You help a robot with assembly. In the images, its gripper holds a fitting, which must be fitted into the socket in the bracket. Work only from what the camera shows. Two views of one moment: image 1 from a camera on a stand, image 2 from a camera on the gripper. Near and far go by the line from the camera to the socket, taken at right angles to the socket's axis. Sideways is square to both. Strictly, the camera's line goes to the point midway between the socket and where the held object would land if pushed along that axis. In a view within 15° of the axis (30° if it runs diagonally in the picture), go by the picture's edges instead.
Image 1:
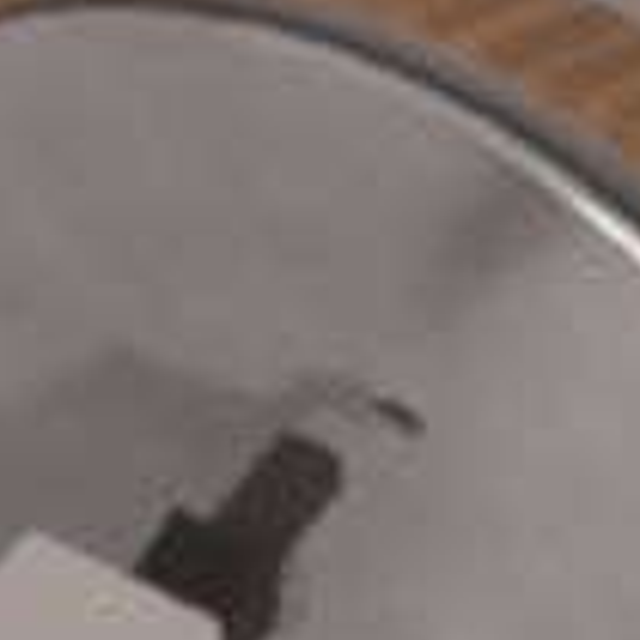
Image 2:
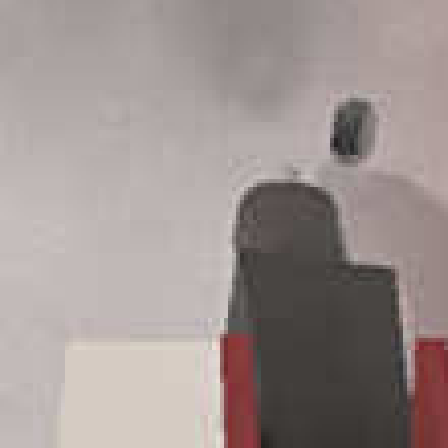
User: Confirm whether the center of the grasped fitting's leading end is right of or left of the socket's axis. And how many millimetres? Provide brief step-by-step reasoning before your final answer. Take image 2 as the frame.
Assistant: Tip at (280, 194), socket at (353, 132)
Gap along the axis ≈ 10.3 mm
Pushed straight in, it lands at (273, 144)
Its miss has a component of 81.2 px left
Scale that way ≈ 10.77 px/mm
Offset = 81.2 / 10.77 = 7.5 mm
Answer: Left, 7.5 mm

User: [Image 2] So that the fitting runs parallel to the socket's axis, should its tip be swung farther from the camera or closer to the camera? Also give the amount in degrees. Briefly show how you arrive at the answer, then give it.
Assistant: Tip at (280, 194)
30 mm back along its center line: (310, 390)
If it were straight, that would be at (310, 391)
The difference has a component of 0.6 px closer to the camera
At about 13.31 px/mm, that's 0.6 / 13.31 = 0.0 mm
Its back end leans asin(0.0 / 30) = 0° that way
Answer: 0 degrees

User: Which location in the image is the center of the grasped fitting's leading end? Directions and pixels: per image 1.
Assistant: (339, 424)

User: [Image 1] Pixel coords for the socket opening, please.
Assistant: (398, 417)

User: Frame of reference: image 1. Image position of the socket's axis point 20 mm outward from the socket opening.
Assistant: (305, 533)

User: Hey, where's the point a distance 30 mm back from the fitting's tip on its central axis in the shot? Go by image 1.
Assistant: (195, 605)

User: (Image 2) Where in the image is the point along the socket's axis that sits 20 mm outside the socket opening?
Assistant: (381, 234)

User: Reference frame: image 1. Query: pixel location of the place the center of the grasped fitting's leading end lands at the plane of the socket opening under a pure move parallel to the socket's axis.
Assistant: (387, 365)
